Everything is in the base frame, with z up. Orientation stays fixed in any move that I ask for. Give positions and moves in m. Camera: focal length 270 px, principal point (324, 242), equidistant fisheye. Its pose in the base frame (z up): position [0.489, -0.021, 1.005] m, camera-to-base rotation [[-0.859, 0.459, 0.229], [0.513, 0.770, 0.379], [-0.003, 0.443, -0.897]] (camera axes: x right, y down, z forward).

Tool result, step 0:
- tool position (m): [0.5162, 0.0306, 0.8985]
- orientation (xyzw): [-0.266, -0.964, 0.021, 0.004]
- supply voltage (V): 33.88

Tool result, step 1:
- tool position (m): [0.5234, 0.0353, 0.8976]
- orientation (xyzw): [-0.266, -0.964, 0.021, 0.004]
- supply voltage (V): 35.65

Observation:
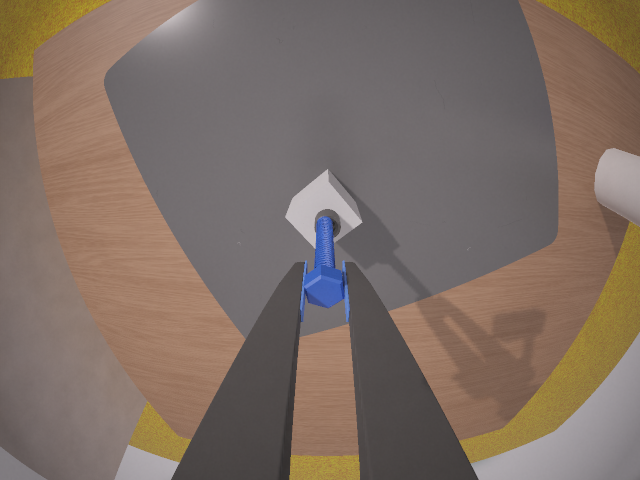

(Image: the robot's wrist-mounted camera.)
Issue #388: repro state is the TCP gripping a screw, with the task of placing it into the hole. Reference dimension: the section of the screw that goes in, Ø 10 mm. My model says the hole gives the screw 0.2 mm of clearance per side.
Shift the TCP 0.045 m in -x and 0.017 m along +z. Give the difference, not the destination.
[-0.0450, 0.0000, 0.0170]
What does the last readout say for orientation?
[-0.266, -0.964, 0.021, 0.004]
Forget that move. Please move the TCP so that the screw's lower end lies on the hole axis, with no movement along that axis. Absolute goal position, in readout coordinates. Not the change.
[0.5243, 0.0403, 0.8976]
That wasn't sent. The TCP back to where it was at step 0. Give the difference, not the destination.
[-0.0072, -0.0047, 0.0009]
